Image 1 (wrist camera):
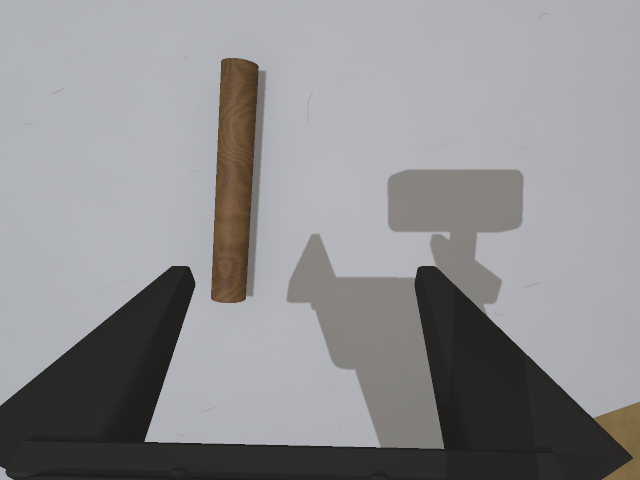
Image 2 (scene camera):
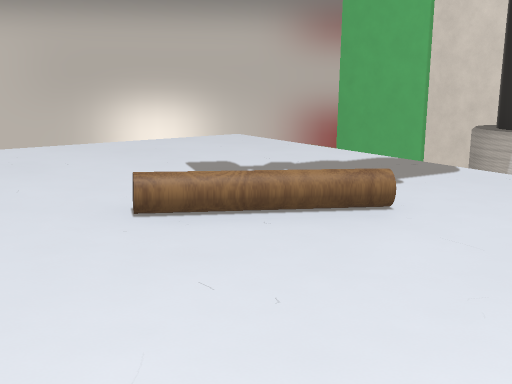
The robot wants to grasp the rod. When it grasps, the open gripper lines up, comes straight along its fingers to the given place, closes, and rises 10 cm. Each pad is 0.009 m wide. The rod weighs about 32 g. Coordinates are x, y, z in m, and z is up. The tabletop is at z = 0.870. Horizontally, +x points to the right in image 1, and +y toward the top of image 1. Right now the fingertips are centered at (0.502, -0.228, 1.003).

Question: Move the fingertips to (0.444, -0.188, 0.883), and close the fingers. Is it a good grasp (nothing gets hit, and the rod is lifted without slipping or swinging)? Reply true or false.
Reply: true
